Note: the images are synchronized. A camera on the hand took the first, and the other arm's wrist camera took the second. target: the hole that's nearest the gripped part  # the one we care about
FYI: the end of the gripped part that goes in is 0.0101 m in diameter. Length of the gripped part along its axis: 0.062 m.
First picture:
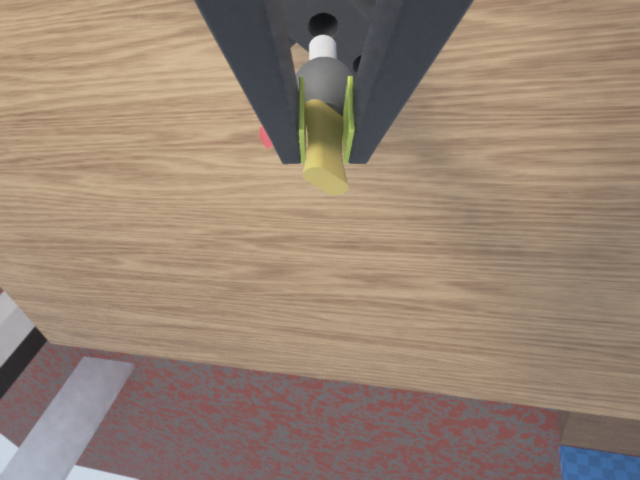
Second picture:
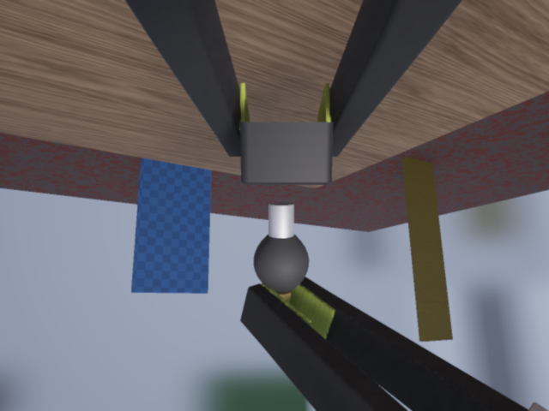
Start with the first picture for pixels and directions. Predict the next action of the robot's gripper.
It's lined up and straight, so push it straight in.
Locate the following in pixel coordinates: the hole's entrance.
x=323, y=26
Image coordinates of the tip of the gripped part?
x=322, y=46
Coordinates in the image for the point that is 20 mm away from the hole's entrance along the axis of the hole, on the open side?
x=324, y=62
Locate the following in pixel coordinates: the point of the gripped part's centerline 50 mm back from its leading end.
x=325, y=151
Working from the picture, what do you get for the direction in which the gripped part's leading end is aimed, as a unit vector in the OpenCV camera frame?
[-0.01, -0.87, 0.49]
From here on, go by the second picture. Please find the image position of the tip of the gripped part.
x=281, y=203
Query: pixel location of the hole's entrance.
x=281, y=175
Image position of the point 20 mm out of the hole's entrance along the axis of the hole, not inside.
x=281, y=225
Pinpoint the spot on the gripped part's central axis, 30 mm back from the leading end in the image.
x=281, y=276
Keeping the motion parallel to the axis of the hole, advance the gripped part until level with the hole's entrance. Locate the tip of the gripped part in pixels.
x=281, y=175
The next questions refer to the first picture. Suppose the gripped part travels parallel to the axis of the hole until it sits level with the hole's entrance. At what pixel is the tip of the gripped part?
x=322, y=26
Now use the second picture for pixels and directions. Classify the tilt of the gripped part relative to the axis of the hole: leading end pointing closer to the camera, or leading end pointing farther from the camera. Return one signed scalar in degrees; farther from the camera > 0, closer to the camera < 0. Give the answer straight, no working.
0
